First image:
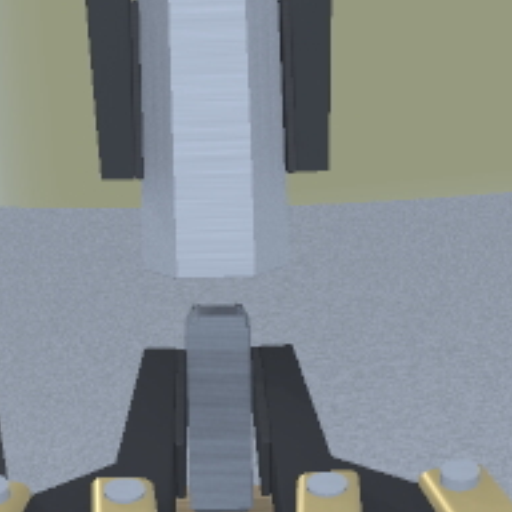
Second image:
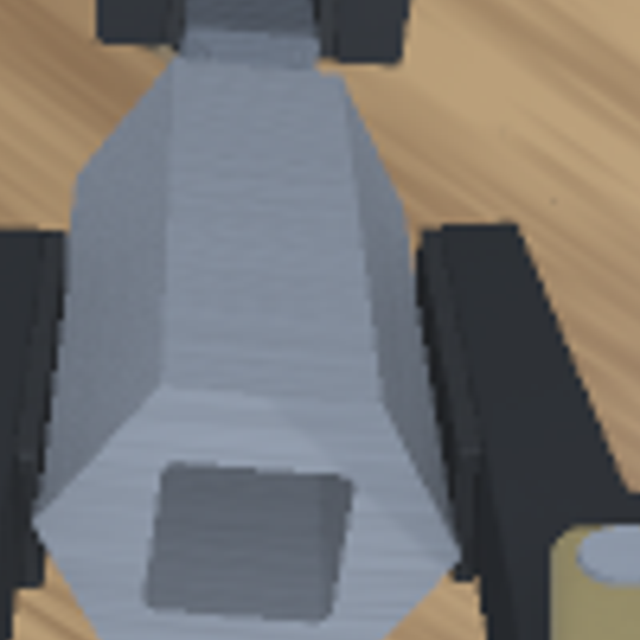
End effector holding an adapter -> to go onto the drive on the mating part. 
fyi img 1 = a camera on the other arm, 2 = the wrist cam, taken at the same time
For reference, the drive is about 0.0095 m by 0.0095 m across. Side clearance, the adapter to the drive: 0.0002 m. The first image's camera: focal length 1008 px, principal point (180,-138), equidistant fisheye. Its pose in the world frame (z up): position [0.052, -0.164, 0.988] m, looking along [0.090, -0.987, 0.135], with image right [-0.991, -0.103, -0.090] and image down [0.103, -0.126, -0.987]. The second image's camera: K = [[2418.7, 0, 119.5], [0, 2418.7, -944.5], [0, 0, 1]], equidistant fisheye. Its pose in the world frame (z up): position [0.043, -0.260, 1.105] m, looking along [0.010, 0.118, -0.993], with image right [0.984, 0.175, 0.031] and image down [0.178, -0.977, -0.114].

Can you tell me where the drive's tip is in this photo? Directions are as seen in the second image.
(246,103)
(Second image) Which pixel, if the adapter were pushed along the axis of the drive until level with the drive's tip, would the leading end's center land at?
(238,164)
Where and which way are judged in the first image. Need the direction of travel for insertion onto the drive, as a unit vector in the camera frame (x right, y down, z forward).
[0.03, 0.99, -0.14]
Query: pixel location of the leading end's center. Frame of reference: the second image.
(240,190)
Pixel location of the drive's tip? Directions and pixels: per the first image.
(217,310)
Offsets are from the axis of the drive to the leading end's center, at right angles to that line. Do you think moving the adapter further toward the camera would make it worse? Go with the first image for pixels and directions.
No
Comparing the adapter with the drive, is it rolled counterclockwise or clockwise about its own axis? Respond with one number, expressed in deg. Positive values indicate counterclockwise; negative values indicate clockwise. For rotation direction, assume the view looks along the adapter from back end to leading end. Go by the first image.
-1
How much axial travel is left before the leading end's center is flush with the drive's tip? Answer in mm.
5.4 mm
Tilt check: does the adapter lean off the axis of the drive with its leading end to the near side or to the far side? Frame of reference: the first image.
near side
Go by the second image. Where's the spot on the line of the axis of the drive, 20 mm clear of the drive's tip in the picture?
(252,200)
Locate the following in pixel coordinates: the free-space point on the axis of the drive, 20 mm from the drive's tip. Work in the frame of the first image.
(214,182)
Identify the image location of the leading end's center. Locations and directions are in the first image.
(216,268)
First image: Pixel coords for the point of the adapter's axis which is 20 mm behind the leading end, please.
(212,140)
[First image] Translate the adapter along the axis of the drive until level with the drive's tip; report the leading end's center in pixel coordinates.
(217,301)
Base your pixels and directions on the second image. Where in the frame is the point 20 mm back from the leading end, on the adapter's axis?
(243,331)
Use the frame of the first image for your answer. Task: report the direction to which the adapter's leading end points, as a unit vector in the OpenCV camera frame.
[0.03, 0.97, -0.24]
